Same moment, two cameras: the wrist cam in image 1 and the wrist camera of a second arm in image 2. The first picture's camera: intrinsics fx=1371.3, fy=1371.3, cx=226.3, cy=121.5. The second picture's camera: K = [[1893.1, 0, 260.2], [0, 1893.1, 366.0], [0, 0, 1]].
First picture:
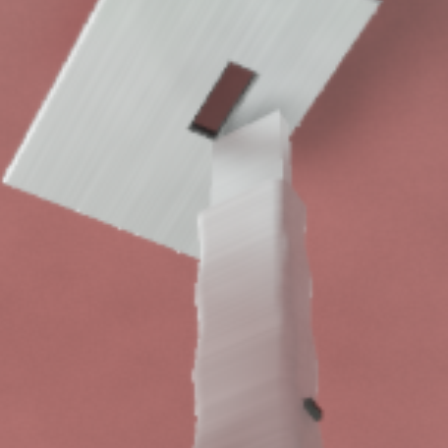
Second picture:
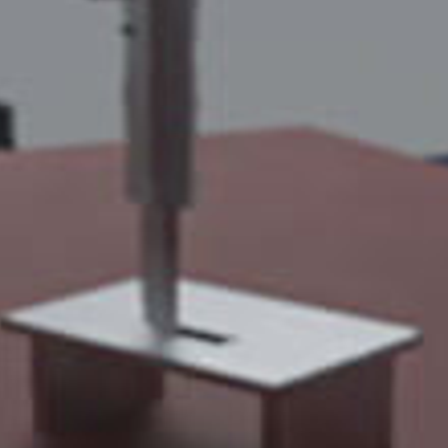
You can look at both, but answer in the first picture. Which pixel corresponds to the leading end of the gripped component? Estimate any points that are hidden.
(250, 131)

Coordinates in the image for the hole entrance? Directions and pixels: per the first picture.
(223, 102)

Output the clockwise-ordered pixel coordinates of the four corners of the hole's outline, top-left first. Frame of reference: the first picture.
(230, 63), (257, 75), (216, 139), (190, 128)

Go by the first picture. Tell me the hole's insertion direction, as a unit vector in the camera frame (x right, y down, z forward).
[0.01, -0.59, 0.81]

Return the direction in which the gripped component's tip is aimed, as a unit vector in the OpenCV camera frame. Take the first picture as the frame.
[0.00, -0.58, 0.82]

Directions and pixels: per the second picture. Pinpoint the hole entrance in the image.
(194, 334)

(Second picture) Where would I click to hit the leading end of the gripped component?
(160, 329)

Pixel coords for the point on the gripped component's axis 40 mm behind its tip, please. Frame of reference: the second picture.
(159, 15)

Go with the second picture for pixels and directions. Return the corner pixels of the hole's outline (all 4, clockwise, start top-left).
(153, 329), (172, 323), (237, 339), (218, 345)

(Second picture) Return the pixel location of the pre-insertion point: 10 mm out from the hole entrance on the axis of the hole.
(194, 259)

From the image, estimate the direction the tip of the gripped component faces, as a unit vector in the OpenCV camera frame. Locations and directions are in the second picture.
[-0.01, 0.96, 0.29]

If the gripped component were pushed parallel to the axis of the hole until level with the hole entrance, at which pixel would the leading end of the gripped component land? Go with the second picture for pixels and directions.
(160, 339)

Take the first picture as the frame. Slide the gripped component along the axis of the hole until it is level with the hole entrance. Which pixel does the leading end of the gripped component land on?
(249, 125)

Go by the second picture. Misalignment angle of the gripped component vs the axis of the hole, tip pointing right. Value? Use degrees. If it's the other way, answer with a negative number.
-1

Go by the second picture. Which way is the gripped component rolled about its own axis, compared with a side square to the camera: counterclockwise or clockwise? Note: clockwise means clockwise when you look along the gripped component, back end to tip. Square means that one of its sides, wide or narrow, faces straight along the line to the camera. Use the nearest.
counterclockwise

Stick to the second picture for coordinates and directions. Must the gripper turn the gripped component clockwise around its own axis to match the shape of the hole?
no

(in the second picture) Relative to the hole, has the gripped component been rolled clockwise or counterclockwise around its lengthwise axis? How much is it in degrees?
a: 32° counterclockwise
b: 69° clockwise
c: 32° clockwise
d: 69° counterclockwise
c

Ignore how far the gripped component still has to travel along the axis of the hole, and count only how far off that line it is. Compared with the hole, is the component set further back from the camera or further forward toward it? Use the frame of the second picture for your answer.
Further forward

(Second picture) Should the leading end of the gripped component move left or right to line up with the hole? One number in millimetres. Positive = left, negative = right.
-4
